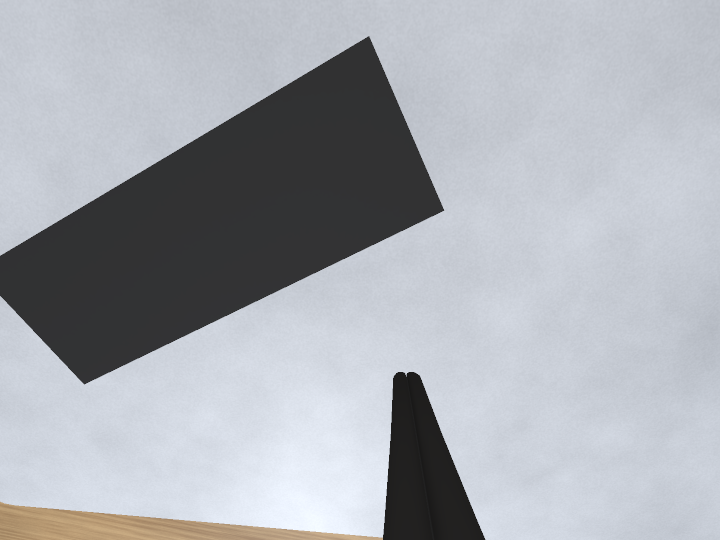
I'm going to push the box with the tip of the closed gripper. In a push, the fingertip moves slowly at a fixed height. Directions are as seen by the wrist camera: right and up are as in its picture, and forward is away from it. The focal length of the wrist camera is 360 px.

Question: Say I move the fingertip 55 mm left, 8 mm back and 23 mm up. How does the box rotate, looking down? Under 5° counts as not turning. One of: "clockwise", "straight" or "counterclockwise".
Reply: clockwise

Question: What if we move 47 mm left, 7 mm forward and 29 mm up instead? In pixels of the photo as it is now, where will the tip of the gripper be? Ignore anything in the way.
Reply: (227, 265)

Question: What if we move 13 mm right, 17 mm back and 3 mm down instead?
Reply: (480, 423)

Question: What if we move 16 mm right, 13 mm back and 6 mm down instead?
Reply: (489, 425)

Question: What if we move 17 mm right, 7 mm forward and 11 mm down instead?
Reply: (467, 415)

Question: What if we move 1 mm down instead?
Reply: (405, 386)

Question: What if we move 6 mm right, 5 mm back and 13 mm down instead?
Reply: (432, 444)

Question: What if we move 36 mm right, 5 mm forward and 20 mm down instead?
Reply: (539, 452)

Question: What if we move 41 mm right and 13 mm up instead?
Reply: (571, 328)
